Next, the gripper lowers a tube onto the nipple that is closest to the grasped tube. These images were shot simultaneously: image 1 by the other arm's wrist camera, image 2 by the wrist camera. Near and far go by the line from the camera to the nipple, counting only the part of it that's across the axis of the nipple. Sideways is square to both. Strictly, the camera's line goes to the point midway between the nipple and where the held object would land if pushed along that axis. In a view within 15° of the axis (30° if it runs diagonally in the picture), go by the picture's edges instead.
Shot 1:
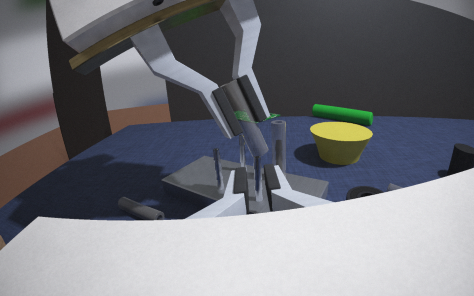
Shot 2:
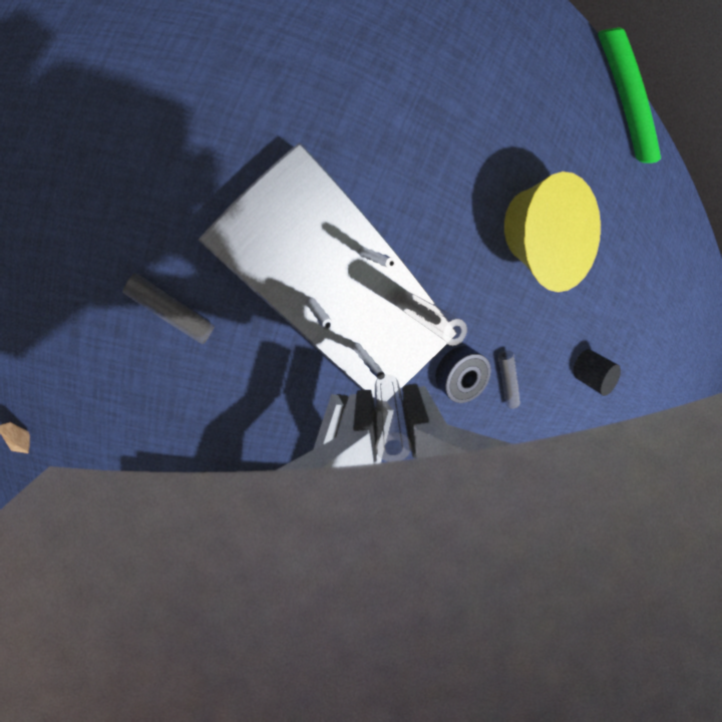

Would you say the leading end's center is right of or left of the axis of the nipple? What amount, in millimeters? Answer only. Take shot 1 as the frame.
Right, 2.0 mm
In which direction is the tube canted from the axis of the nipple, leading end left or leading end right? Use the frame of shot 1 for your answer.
Right
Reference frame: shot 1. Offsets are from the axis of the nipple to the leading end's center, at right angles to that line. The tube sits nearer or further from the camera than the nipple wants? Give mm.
Nearer, 2.1 mm.
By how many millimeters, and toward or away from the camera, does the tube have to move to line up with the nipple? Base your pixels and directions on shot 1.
2.1 mm away from the camera.
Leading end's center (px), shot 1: (260, 152)
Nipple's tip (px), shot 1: (257, 157)
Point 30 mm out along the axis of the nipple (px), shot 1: (254, 105)
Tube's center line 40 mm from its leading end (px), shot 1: (229, 88)
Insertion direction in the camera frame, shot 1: [0.07, 0.93, 0.36]
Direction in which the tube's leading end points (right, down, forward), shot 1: [0.42, 0.84, 0.33]
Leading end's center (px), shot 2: (386, 385)
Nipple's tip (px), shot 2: (380, 375)
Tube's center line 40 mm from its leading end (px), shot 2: (392, 442)
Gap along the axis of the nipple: 3.5 mm
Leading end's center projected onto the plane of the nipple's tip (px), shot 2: (383, 381)
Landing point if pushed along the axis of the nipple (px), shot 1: (260, 158)
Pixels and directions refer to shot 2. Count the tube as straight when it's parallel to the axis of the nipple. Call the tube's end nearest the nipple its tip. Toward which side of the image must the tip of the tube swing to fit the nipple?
Left
